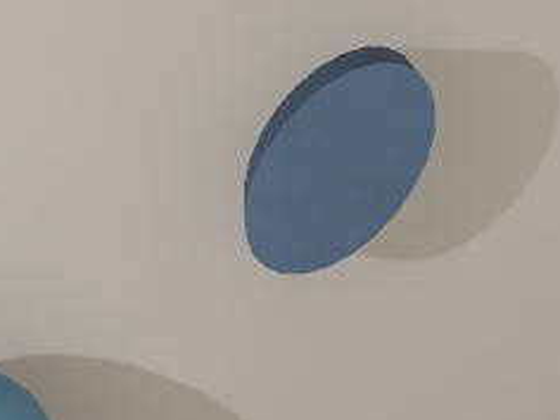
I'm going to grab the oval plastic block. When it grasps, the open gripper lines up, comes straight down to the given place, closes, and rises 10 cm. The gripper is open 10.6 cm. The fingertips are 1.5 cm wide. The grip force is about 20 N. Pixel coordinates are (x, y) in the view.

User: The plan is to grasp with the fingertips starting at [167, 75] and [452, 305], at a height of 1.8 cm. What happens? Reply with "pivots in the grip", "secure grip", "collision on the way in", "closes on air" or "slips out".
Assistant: secure grip
